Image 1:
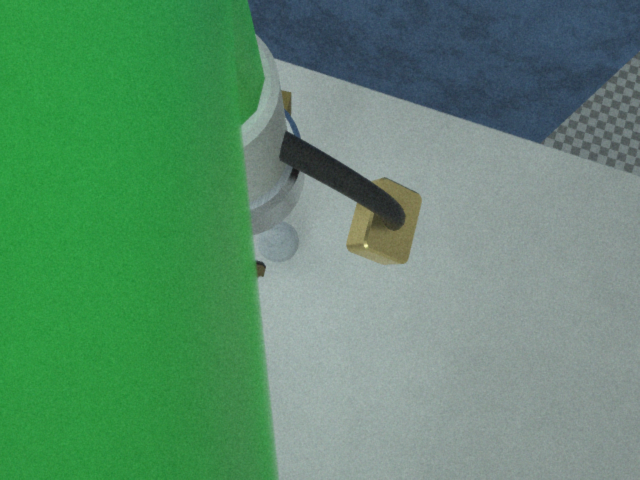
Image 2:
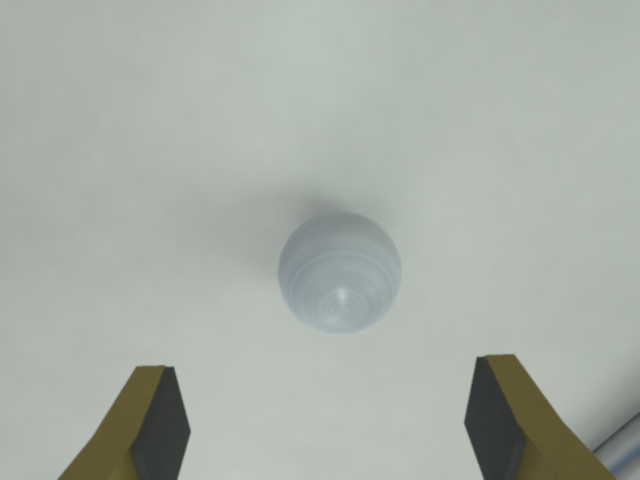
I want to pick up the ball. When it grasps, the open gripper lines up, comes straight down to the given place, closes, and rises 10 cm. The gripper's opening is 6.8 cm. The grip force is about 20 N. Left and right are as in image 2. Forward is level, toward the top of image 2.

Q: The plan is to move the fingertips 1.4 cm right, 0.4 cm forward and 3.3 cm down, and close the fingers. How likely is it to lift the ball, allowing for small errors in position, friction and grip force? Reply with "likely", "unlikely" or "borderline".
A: likely
